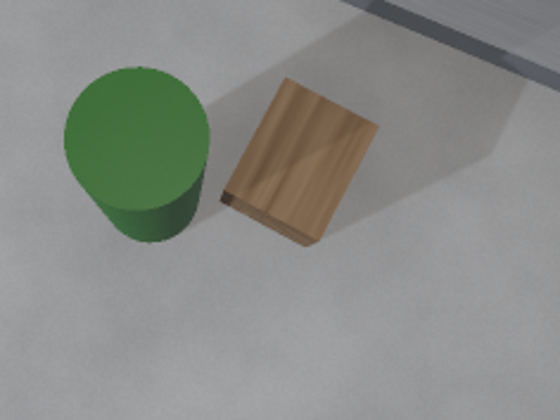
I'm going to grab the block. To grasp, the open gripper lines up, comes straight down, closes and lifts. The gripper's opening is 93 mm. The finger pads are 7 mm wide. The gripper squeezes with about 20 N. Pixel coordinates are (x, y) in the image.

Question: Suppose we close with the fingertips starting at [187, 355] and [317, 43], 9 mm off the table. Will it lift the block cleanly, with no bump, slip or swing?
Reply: Yes.
